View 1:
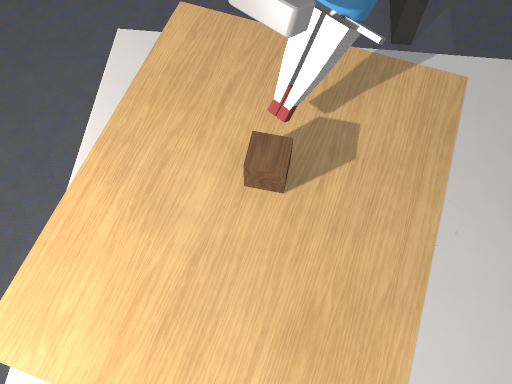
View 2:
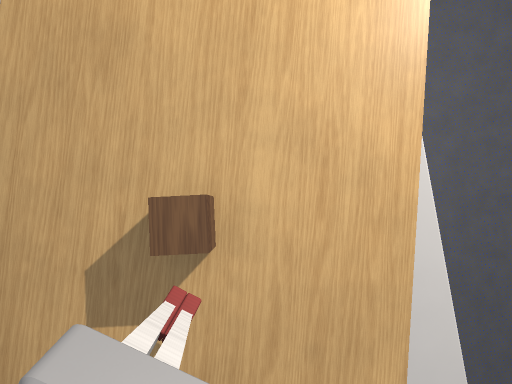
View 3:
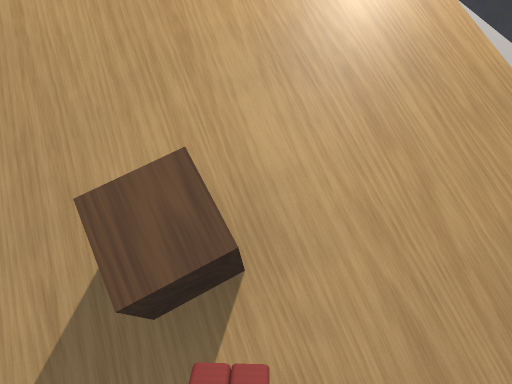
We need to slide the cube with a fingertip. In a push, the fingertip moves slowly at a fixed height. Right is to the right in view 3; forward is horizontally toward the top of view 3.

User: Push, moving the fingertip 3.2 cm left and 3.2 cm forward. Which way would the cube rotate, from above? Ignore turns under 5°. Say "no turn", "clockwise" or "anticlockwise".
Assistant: clockwise
